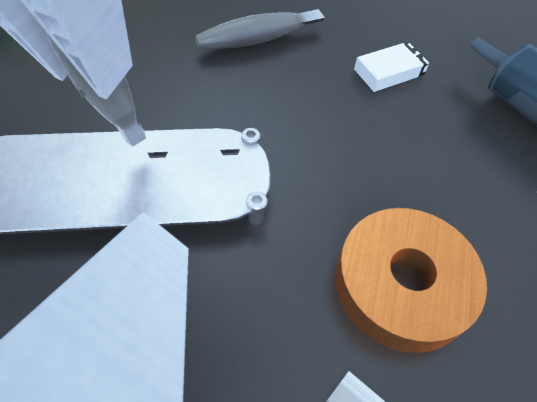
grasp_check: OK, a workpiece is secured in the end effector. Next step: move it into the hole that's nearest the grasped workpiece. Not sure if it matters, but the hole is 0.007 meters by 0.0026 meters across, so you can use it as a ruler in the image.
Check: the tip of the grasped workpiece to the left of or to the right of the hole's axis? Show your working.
Bottom at (137, 140), hole at (157, 155)
Gap along the axis ≈ 7.7 mm
Pushed straight in, it lands at (142, 155)
Its miss has a component of 15.0 px left
Scale that way ≈ 3.05 px/mm
Offset = 15.0 / 3.05 = 4.9 mm
=> left
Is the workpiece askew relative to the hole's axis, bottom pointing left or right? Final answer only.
right
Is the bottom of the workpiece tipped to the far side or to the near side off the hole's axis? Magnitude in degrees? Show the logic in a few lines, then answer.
Bottom at (137, 140)
20 mm back along its center line: (115, 103)
If it were straight, that would be at (124, 93)
The difference has a component of 6.1 px to the near side
At about 2.46 px/mm, that's 6.1 / 2.46 = 2.5 mm
Its back end leans asin(2.5 / 20) = 7° that way, so its bottom points to the far side
=> 7° to the far side
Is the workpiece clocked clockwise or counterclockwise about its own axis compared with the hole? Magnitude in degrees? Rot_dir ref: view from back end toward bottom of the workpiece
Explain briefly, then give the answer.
Across its bottom, its midline runs from (129, 145) to (146, 134)
Matched to the hole, that would run from (128, 141) to (147, 139)
So it's rolled about 32° counterclockwise
=> 32° counterclockwise
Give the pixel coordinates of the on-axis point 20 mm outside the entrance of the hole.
(147, 112)
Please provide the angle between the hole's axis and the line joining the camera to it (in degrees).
40
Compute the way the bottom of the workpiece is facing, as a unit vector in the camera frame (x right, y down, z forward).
[0.06, 0.40, 0.91]
